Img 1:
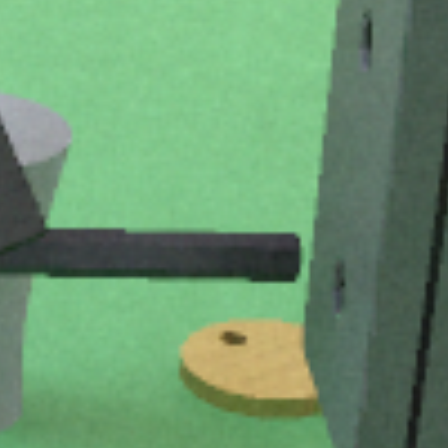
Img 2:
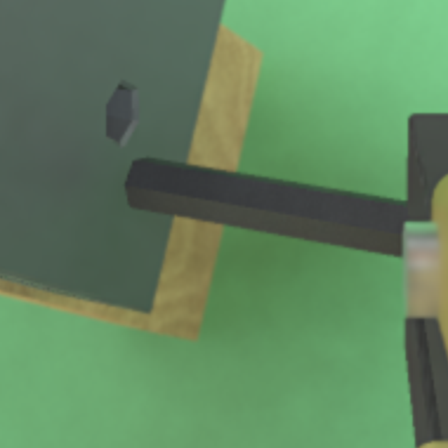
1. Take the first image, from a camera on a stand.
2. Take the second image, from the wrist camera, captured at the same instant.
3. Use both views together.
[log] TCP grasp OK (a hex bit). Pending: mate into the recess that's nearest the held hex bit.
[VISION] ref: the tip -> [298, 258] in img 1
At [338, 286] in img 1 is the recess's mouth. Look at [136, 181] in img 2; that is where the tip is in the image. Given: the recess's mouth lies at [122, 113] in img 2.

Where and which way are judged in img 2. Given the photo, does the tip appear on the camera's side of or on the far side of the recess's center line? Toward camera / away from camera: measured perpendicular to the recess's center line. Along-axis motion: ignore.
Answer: Camera's side

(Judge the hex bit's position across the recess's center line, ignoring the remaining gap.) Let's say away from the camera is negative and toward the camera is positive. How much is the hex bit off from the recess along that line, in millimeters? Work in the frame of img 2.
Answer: +1.1 mm

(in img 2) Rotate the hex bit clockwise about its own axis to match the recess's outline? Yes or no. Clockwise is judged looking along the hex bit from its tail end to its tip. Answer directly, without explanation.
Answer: Yes

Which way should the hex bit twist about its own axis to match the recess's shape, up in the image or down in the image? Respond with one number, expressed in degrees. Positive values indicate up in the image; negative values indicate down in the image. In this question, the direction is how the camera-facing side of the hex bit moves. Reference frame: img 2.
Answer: 18
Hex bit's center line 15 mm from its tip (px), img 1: [156, 254]
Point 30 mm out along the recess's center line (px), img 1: [48, 279]
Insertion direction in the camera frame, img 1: [0.99, 0.01, 0.14]
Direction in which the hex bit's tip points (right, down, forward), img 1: [0.99, 0.01, 0.14]
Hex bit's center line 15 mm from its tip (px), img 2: [283, 207]
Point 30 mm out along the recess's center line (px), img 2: [421, 160]
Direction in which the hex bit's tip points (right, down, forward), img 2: [-0.91, -0.10, 0.40]
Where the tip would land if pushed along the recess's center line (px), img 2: [105, 176]
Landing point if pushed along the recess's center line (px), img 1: [329, 258]
